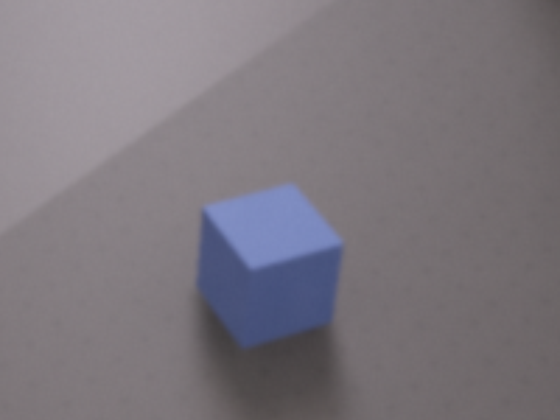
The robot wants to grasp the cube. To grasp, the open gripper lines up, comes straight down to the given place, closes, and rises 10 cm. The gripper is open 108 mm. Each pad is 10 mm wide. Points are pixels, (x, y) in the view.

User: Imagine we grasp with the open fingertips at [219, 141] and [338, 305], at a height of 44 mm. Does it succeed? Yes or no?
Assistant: No
